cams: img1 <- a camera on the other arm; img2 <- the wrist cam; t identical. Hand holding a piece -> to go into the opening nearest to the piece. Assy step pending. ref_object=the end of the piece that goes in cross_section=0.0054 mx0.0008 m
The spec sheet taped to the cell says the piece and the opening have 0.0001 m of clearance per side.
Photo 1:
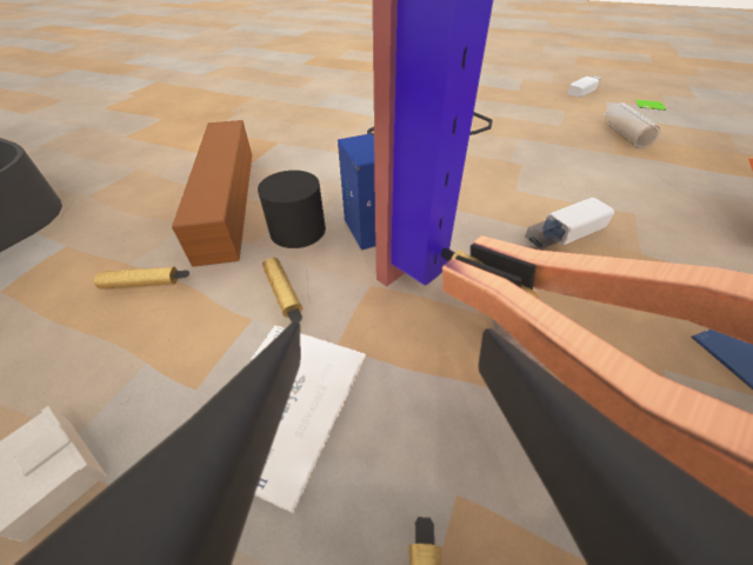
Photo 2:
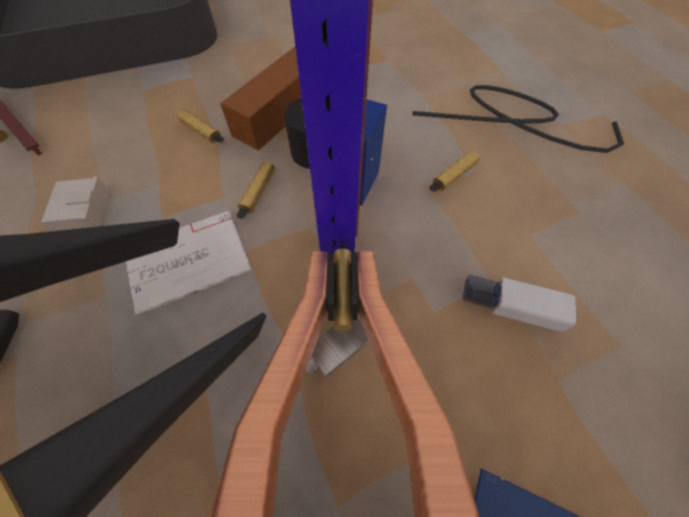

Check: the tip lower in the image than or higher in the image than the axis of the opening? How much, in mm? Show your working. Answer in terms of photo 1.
Tip at (441, 251), opening at (435, 259)
Gap along the axis ≈ 0.2 mm
Pushed straight in, it lands at (441, 251)
Its miss has a component of 9.7 px up in the image
Scale that way ≈ 2.42 px/mm
Offset = 9.7 / 2.42 = 4.0 mm
Answer: Higher, 4.0 mm

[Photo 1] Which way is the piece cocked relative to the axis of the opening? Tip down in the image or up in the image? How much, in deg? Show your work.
Tip at (441, 251)
10 mm back along its center line: (461, 263)
If it were straight, that would be at (461, 263)
The difference has a component of 0.0 px down in the image
At about 2.5 px/mm, that's 0.0 / 2.5 = 0.0 mm
Its rear end leans asin(0.0 / 10) = 0° that way
Answer: 0°

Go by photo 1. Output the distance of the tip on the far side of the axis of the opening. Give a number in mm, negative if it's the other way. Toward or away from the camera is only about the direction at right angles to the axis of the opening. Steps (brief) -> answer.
Photo 1: tip at (441, 251), opening at (435, 259)
Photo 2: tip at (341, 241), opening at (334, 243)
Let g be the gap along the axis, d the offset away from photo 1's camera, and s the offset downward in photo 1
s ≈ -4.0 mm
In photo 1 it looks 0.6 mm out along the axis: 0.91 g + 0.41 d + 0.01 s = 0.6
In photo 2 it looks 3.6 mm across the axis (right is positive): 0.71 d - 0.7 s = 3.6
Solving: g = 0.2 mm, d = 1.1 mm
Answer: 1.1
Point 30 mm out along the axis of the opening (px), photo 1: (498, 296)
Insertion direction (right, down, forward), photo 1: [-0.71, -0.50, 0.50]
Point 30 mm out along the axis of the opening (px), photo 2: (333, 303)
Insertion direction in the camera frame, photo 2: [-0.01, -0.87, 0.49]
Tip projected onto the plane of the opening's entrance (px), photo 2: (341, 240)
